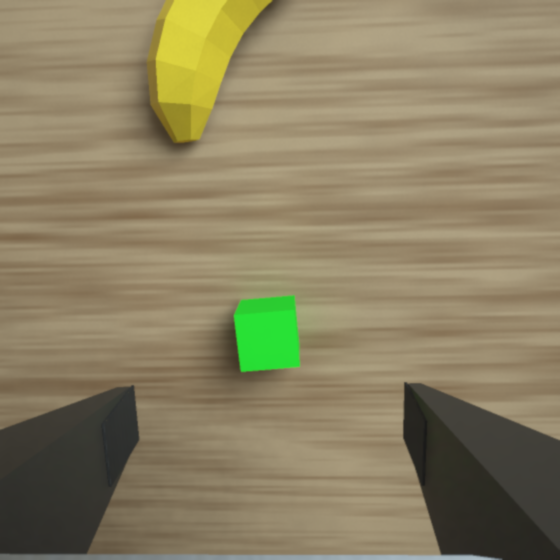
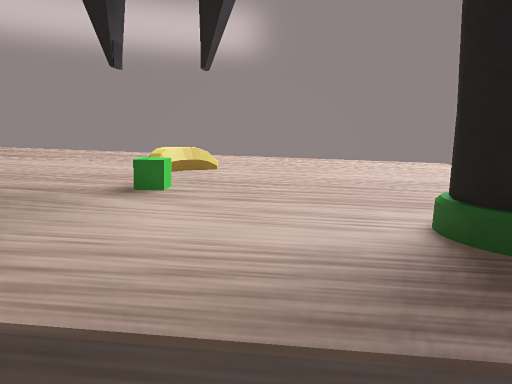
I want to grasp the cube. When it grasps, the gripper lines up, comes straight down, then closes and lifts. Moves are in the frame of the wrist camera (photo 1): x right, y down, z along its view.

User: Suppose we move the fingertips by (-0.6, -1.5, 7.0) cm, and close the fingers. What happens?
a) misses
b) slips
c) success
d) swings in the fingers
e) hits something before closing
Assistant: a

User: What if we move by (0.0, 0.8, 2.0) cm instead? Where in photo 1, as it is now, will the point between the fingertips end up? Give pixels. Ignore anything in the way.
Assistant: (270, 418)

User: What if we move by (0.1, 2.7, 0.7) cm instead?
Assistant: (273, 492)
